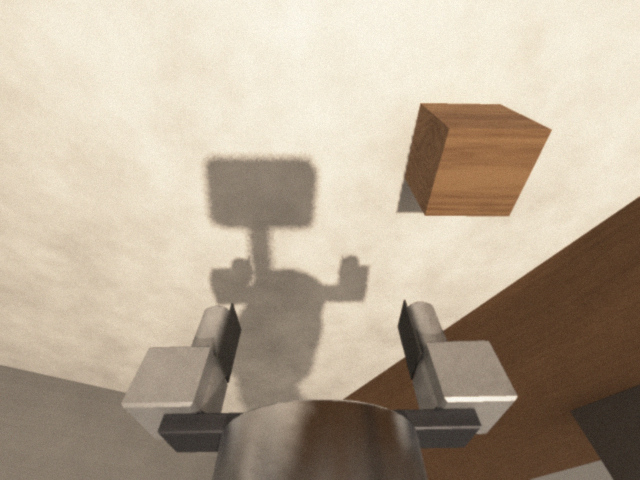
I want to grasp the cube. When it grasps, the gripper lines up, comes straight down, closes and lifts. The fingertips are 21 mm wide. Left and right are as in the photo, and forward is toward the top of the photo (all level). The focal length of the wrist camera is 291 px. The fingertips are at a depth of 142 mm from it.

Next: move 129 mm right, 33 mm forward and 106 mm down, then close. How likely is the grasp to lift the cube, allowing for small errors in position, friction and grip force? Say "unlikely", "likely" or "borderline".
unlikely

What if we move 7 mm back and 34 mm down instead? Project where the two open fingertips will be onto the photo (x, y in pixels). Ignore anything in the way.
[252, 276] and [385, 274]

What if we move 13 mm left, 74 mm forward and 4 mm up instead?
[154, 183] and [402, 177]

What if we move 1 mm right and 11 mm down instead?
[244, 299] and [397, 296]

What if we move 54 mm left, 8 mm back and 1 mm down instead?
[133, 324] and [289, 321]
